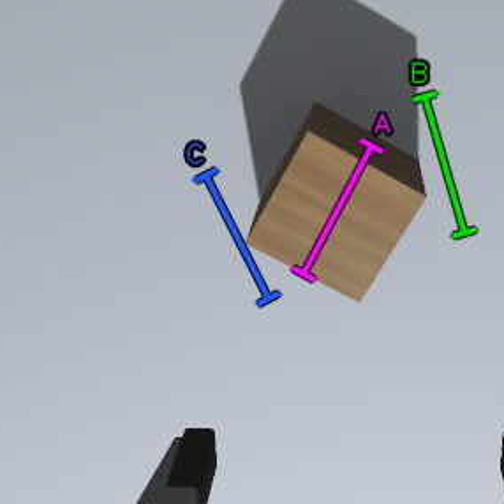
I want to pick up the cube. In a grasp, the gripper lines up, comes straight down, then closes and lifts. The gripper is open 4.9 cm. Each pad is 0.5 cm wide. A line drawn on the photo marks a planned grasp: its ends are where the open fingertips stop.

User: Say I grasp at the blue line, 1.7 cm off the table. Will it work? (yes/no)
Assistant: no
